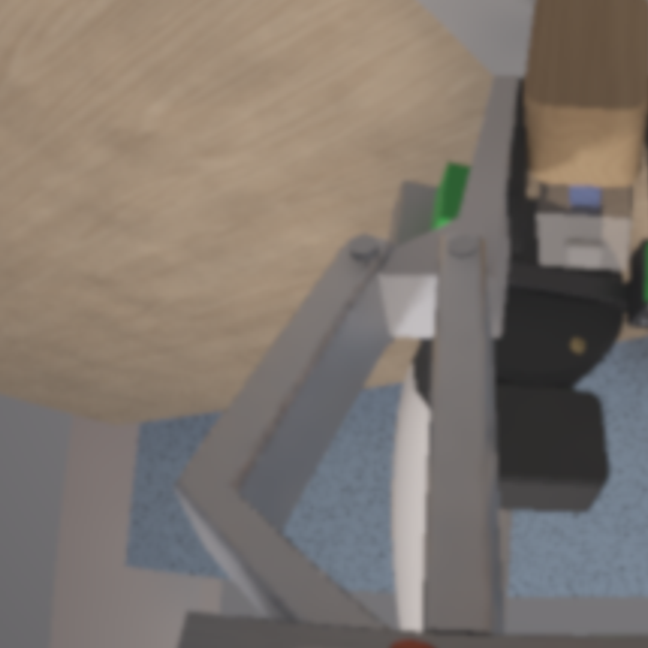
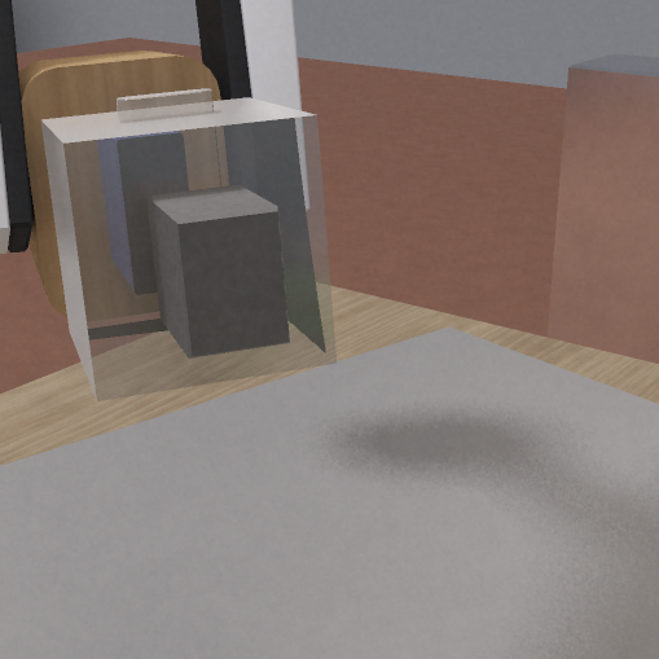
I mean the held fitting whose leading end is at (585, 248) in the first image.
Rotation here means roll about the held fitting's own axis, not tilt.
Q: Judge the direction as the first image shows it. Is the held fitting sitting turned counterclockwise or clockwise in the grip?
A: Clockwise
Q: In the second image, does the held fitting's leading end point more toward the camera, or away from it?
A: Toward
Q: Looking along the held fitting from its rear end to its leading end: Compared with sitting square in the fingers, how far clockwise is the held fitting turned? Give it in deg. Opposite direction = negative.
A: 4
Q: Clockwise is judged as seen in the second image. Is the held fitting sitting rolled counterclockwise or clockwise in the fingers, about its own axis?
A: Counterclockwise
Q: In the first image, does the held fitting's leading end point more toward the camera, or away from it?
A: Away
